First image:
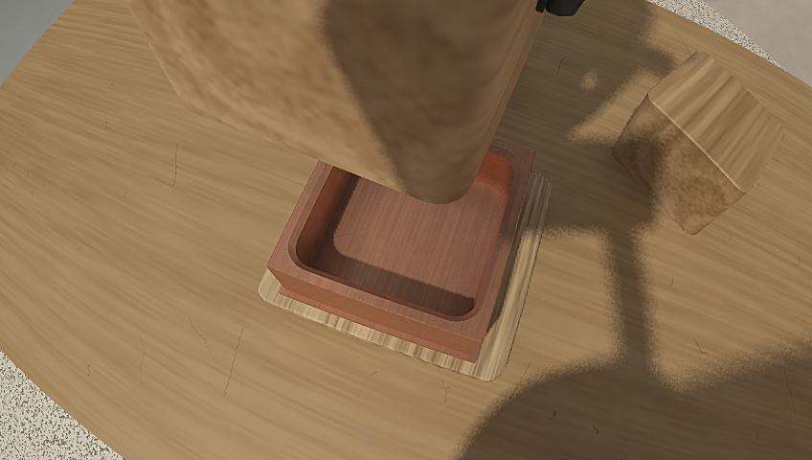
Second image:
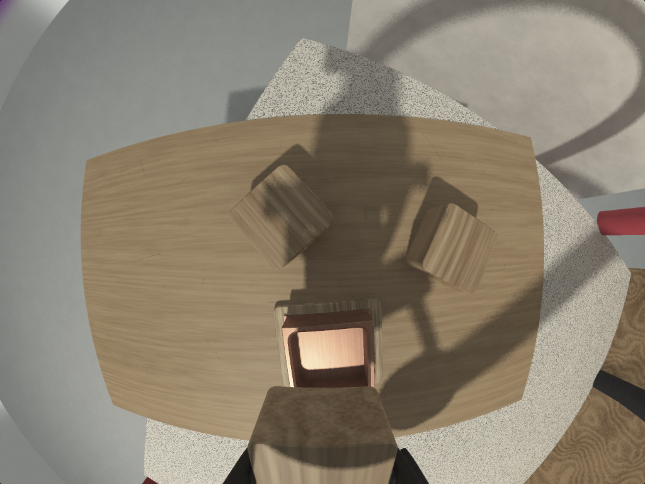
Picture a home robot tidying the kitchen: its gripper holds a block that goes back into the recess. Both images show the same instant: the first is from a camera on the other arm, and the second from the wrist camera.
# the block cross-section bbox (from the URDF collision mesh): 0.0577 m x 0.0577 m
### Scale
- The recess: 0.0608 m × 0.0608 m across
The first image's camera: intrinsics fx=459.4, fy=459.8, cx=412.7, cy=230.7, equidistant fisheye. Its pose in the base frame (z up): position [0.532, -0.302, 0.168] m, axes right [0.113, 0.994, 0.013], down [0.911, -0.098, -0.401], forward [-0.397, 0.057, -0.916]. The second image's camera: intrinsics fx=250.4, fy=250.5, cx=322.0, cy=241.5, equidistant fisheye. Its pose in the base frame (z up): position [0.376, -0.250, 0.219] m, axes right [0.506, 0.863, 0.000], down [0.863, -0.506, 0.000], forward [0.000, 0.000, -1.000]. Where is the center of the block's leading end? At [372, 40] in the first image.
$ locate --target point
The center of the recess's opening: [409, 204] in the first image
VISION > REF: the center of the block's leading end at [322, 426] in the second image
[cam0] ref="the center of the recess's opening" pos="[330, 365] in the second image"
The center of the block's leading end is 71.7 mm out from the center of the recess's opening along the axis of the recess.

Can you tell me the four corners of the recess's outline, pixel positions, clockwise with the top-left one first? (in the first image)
[359, 111], [519, 158], [471, 321], [286, 257]
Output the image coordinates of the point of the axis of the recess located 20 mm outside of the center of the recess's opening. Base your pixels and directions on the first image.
[409, 172]
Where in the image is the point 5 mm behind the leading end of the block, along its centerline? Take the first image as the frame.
[371, 21]
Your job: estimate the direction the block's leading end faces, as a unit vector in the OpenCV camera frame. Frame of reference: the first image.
[-0.01, 0.40, 0.92]
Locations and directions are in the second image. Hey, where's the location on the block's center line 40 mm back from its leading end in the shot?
[322, 480]
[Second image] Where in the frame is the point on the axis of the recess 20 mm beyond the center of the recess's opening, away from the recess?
[331, 377]
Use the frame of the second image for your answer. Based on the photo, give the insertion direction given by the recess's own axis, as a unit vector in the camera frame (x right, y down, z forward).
[0.00, 0.00, 1.00]
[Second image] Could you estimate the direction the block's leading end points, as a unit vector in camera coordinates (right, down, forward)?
[0.00, 0.00, 1.00]
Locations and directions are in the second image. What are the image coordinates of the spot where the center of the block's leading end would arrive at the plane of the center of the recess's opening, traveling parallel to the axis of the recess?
[322, 369]
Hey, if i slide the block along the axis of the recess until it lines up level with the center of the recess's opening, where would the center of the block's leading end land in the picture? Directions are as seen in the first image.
[386, 205]
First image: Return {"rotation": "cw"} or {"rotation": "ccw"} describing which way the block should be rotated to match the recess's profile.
{"rotation": "ccw"}
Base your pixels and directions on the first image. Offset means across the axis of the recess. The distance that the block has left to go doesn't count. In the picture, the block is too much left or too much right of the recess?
Too much left
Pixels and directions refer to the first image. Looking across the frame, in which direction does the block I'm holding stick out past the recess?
To the left.
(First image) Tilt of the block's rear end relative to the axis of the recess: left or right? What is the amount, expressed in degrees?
0°
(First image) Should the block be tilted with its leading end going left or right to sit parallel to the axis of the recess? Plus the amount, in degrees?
0°
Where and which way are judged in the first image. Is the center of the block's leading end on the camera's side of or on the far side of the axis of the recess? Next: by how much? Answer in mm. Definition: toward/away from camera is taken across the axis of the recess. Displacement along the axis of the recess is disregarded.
camera's side, 0.2 mm
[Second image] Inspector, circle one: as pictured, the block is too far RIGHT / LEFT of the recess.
Left
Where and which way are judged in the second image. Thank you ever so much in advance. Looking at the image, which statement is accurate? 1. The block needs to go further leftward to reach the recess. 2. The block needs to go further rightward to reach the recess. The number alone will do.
2
